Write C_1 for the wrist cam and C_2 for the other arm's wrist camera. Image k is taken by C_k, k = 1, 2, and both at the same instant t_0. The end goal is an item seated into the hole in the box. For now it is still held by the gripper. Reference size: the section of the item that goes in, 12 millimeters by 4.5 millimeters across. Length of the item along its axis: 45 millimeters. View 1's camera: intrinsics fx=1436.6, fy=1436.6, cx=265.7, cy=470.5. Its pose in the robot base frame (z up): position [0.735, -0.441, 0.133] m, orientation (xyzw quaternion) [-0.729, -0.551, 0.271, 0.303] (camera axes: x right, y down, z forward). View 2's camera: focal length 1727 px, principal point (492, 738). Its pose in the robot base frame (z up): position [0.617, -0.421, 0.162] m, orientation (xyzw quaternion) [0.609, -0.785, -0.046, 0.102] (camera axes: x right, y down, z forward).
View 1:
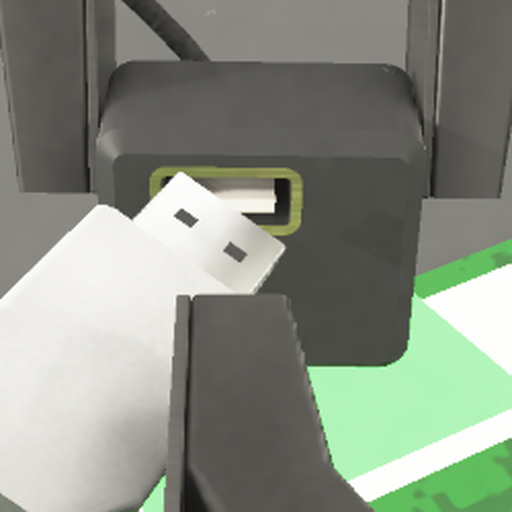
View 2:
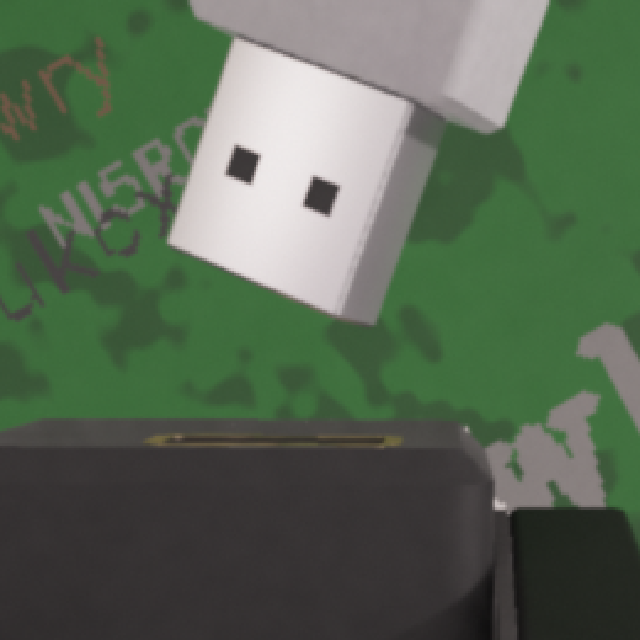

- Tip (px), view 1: (223, 225)
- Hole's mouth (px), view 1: (226, 201)
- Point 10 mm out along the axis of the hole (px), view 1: (223, 253)
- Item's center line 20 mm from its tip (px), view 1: (132, 332)
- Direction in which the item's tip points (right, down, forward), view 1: [0.35, -0.57, 0.75]
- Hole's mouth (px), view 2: (275, 440)
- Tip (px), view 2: (269, 288)
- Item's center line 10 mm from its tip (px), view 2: (329, 112)
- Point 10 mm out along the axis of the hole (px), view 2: (271, 264)
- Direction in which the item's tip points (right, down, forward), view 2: [-0.36, 0.90, 0.24]
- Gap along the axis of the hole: 8.7 mm
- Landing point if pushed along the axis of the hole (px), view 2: (272, 443)
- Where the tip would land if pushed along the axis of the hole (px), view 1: (225, 180)
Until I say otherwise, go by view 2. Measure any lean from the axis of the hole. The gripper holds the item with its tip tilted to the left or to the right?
The tip is tilted to the left.
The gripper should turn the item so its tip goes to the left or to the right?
So the tip goes to the right.
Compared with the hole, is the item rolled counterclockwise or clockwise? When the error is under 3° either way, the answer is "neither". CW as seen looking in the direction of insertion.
Clockwise
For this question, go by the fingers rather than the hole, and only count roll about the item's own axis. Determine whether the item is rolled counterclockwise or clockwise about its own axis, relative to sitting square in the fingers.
Clockwise
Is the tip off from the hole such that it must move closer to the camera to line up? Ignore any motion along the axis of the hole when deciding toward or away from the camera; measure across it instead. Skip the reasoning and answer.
No
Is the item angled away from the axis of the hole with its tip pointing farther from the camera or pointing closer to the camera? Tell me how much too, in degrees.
3.7° farther
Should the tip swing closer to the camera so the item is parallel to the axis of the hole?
Yes
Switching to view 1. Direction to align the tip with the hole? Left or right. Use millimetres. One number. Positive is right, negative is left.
0.1
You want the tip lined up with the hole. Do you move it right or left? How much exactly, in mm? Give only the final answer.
0.1 mm right
